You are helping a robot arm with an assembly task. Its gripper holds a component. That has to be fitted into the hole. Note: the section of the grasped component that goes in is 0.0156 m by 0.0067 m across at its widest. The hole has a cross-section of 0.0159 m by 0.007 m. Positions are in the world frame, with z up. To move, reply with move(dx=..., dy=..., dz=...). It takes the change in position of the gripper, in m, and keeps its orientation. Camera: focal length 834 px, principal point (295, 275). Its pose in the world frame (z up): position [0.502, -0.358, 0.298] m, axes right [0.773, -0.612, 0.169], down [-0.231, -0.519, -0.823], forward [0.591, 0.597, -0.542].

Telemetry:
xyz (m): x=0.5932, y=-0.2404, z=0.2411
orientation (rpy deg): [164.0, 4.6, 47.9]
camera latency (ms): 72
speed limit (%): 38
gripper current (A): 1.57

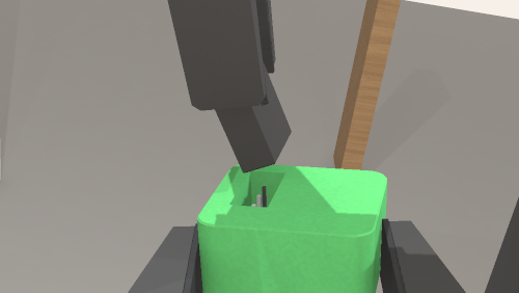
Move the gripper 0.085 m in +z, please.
move(dx=0.0000, dy=0.0000, dz=0.0850)
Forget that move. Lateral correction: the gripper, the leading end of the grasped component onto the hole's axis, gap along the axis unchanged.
move(dx=-0.0070, dy=-0.0060, dz=0.0003)
